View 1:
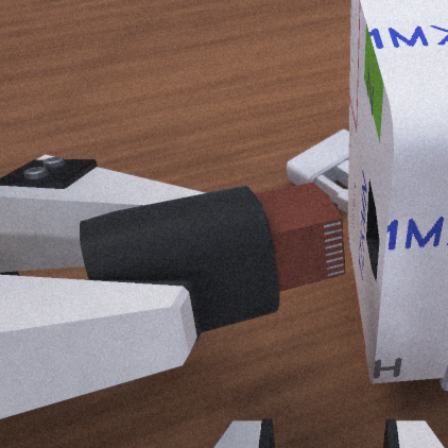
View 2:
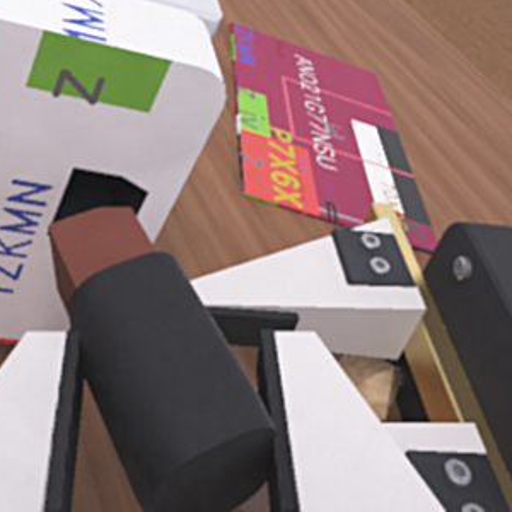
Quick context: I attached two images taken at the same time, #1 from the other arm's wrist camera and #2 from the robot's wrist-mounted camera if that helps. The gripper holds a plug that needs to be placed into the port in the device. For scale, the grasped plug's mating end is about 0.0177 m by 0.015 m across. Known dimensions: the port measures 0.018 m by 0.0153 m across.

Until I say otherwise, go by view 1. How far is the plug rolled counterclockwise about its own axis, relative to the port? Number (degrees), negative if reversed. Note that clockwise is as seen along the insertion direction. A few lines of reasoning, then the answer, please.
Across its tip, its midline runs from (327, 192) to (332, 269)
Matched to the port, that would run from (333, 200) to (327, 261)
So it's rolled about 21° counterclockwise
Answer: 21

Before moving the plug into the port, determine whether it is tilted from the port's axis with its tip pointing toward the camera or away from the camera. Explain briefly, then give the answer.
If it were straight, the plug would be seen about 87° from end-on
It's seen about 71° from end-on
Its back end leans 87 - 71 = 16° toward the camera, so its tip points away from the camera
Answer: away

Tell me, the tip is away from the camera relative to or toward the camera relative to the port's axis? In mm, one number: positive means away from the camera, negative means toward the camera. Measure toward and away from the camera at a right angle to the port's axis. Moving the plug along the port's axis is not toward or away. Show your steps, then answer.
View 1: tip at (329, 232), port at (372, 235)
View 2: tip at (92, 243), port at (99, 208)
Let g be the gap along the axis, d the offset away from view 1's camera, and s the offset downward in view 1
s ≈ -1.1 mm
In view 1 it looks 8.8 mm out along the axis: 0.99 g + 0.13 d = 8.8
In view 2 it looks -1.7 mm across the axis (right is positive): -0.9 d + 0.43 s = -1.7
Solving: g = 8.7 mm, d = 1.4 mm
Answer: 1.4

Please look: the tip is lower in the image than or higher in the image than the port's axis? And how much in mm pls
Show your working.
Tip at (329, 232), port at (372, 235)
Gap along the axis ≈ 8.7 mm
Pushed straight in, it lands at (371, 229)
Its miss has a component of 5.4 px up in the image
Scale that way ≈ 4.82 px/mm
Offset = 5.4 / 4.82 = 1.1 mm
Answer: 1.1 mm higher

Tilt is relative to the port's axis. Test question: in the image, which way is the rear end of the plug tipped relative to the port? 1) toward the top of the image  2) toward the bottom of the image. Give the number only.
2

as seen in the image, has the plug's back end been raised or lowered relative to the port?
it's been lowered.

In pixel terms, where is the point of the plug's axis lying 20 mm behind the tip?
(236, 254)

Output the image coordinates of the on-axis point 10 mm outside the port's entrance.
(324, 238)

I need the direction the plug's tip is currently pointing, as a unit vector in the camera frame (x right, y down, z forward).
[0.92, -0.23, 0.31]

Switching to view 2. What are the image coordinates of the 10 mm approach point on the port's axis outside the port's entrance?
(102, 250)

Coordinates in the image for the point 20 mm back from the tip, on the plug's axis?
(138, 333)

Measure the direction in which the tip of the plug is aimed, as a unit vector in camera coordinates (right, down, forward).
[-0.43, -0.58, 0.69]

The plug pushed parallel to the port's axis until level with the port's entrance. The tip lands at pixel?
(90, 208)

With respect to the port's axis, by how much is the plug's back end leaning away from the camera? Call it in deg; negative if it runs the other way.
1
